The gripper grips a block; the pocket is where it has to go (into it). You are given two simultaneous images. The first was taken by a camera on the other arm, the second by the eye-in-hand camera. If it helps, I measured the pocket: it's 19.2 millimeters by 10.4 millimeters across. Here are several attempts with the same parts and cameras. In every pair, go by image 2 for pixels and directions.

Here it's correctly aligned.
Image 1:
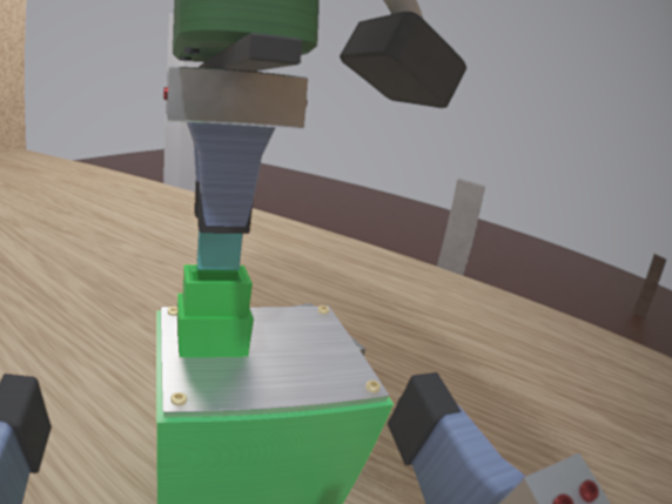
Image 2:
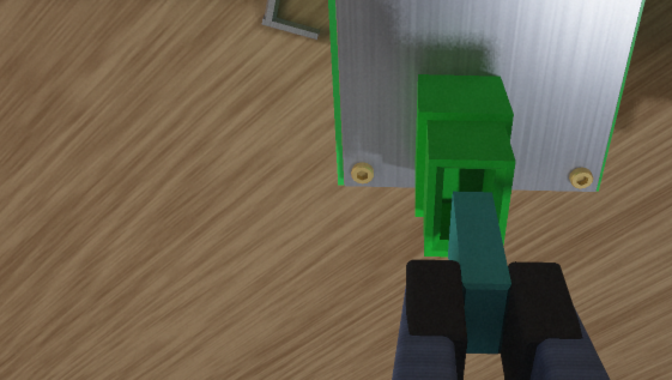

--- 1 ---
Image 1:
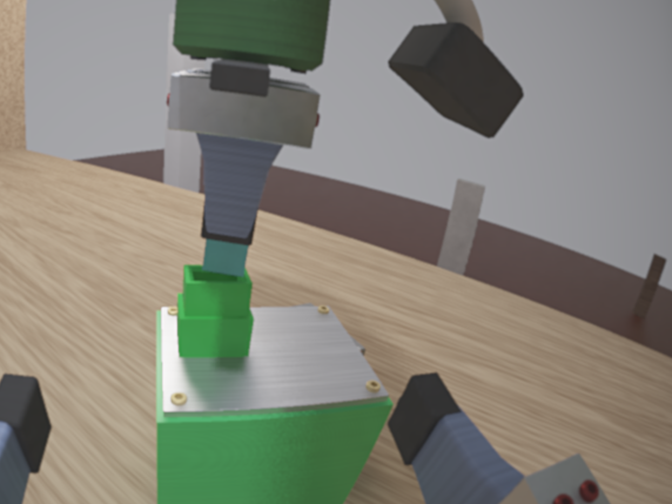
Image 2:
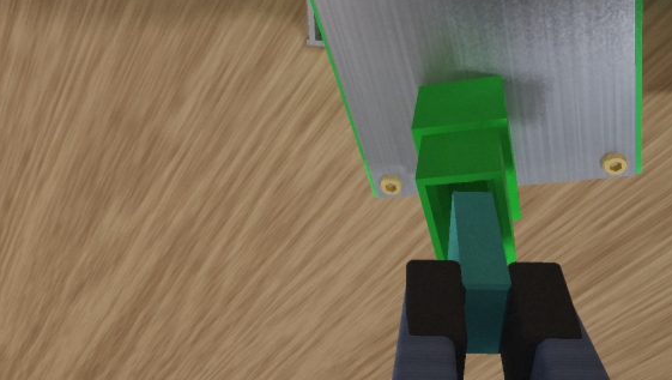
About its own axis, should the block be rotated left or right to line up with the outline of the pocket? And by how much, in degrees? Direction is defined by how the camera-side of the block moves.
Left, 14°
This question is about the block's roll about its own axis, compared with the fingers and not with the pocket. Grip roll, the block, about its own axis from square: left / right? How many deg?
0°
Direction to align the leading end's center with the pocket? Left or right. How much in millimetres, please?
Left, 0.2 mm
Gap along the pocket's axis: 2.1 mm
